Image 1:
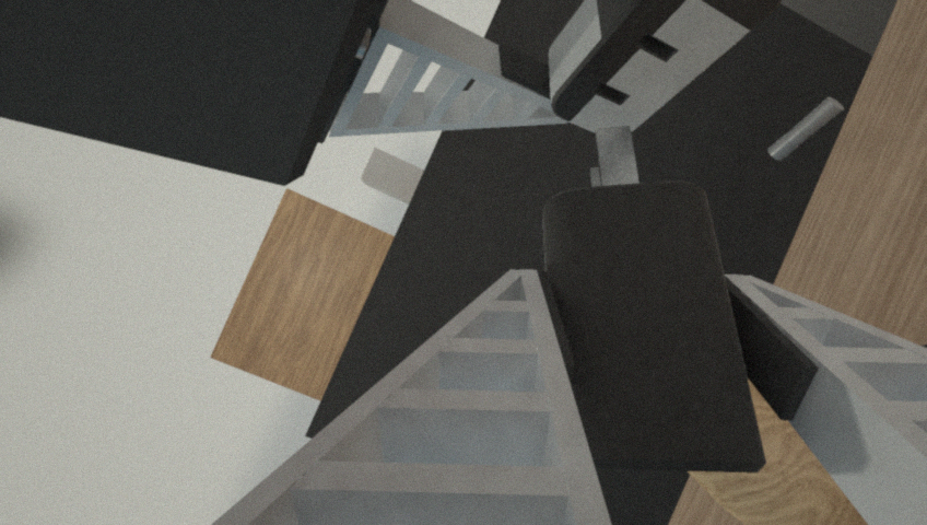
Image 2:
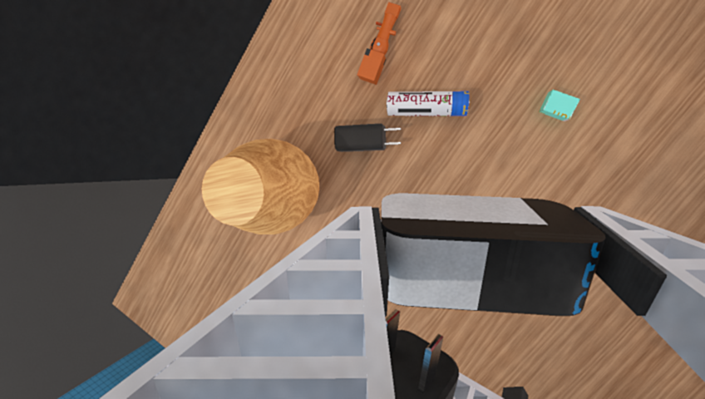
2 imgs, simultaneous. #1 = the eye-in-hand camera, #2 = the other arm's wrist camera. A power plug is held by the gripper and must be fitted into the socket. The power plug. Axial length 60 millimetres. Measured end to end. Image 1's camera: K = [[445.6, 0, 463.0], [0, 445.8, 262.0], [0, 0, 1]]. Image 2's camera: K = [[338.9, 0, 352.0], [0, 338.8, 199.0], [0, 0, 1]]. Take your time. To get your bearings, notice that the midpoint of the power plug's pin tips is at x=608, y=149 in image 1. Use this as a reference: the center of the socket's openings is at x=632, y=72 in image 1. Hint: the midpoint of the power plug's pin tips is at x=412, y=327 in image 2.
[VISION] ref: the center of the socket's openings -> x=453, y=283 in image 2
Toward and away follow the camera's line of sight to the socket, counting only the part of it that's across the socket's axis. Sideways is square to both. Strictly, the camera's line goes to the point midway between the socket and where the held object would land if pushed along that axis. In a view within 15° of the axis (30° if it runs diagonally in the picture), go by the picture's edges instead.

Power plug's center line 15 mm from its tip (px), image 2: x=405, y=369
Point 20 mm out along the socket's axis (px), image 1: x=646, y=148

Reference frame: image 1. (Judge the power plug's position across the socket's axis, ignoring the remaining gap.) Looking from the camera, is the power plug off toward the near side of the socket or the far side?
Far side
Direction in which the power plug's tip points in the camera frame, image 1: [0.02, -0.92, 0.40]
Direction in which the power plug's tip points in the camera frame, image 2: [0.05, -0.91, -0.41]
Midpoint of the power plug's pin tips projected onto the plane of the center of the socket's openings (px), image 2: x=416, y=282
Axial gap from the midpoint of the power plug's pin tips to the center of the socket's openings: 13.7 mm

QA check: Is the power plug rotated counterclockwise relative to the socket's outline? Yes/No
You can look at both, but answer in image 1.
Yes

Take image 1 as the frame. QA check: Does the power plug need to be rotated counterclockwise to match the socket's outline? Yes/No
No

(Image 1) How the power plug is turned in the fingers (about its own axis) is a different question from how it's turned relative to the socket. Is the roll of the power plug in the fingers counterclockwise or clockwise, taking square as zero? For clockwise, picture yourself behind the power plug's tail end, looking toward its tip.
Counterclockwise

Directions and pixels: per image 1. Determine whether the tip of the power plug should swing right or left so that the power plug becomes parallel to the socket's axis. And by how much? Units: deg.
0°
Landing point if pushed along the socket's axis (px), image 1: x=602, y=100
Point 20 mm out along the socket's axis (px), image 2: x=444, y=348
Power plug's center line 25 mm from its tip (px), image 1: x=622, y=260

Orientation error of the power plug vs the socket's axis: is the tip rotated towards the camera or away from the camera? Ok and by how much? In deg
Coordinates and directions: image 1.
4° towards

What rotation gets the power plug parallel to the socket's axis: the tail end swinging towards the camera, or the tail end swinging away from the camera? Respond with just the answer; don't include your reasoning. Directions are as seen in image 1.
Towards
